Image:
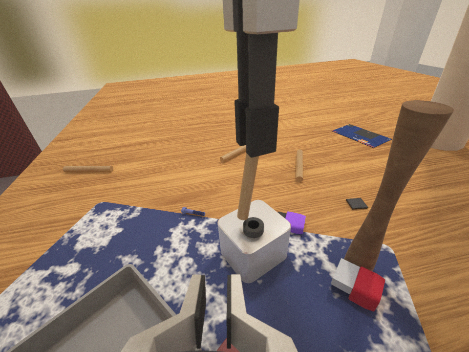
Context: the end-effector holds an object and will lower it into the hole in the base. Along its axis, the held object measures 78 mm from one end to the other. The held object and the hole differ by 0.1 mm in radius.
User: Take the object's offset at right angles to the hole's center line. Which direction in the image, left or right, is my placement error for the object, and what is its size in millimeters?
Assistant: Left, 9.1 mm
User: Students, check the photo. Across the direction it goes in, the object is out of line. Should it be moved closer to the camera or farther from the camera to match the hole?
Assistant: Closer
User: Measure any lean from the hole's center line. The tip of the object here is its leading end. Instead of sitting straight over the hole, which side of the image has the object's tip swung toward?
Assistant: Left
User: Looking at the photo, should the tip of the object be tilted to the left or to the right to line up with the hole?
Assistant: To the right.
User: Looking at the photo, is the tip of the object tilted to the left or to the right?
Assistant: To the left.
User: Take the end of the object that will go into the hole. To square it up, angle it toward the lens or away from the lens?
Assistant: Away from the lens
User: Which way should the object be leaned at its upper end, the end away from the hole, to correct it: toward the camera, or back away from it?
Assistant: Toward the camera
